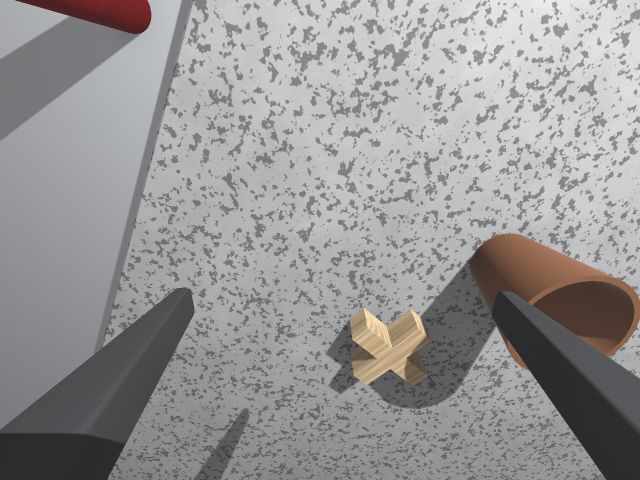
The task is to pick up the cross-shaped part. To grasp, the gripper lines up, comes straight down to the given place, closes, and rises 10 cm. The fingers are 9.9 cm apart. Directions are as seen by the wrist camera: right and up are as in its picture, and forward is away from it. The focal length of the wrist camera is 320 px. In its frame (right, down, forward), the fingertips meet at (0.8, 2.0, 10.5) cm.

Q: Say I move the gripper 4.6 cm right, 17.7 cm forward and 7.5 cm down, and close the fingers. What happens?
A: It's held firmly, and lifts cleanly.

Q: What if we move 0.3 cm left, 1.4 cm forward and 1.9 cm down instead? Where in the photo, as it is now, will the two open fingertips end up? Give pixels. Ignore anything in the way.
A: (201, 344) and (466, 347)

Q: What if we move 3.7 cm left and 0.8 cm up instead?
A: (80, 276) and (382, 279)

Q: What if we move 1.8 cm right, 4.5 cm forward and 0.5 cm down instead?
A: (269, 292) and (480, 294)

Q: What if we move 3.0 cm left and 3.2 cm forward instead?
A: (151, 285) and (383, 288)

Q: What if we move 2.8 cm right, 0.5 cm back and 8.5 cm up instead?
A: (276, 28) and (594, 32)

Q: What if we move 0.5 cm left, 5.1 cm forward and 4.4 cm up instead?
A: (224, 189) and (427, 191)

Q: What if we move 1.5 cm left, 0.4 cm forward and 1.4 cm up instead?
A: (152, 255) and (443, 258)

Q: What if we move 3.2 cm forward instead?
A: (222, 285) and (453, 287)
